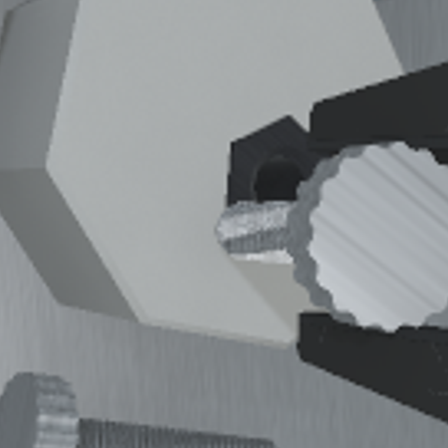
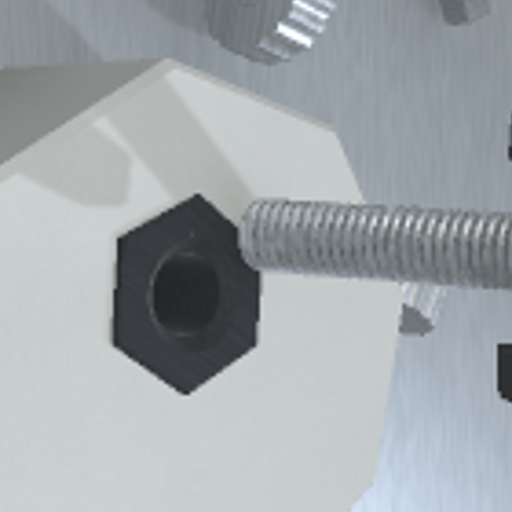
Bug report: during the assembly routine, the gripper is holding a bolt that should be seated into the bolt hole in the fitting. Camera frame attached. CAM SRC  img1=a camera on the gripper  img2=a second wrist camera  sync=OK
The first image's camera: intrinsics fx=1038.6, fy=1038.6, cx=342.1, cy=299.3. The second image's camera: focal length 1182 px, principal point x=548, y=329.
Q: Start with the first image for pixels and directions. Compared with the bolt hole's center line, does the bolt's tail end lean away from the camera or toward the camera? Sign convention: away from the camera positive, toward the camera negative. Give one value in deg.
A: -11.5

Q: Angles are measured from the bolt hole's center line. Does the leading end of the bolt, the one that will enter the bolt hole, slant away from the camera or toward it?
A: away

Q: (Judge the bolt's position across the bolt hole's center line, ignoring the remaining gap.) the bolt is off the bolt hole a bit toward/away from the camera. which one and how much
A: toward, 9.7 mm

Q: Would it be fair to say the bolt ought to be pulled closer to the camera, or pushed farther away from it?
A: pushed
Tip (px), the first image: x=241, y=230
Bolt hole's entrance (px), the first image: x=285, y=187
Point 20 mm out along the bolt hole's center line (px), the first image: x=352, y=187
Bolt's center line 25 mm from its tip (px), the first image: x=296, y=233
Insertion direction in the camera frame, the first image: [-0.60, -0.08, 0.80]
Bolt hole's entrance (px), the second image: x=196, y=295
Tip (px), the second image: x=259, y=235
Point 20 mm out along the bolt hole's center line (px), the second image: x=306, y=306
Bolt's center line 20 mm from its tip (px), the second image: x=388, y=243
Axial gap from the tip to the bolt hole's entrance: 1.1 mm
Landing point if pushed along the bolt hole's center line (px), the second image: x=254, y=234
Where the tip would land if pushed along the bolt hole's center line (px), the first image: x=238, y=230
